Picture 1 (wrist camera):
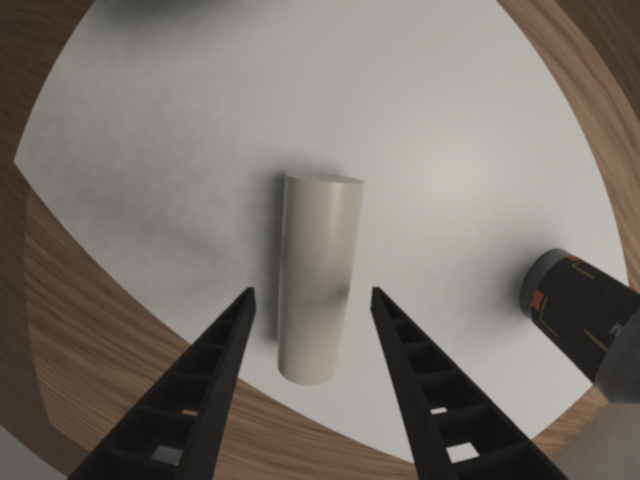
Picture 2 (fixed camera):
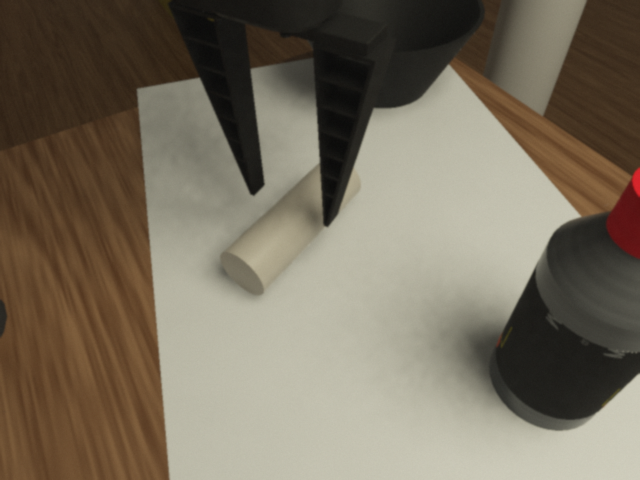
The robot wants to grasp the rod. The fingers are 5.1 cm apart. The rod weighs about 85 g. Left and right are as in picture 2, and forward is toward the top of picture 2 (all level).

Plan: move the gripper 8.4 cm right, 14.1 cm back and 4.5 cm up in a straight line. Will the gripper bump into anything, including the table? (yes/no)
no
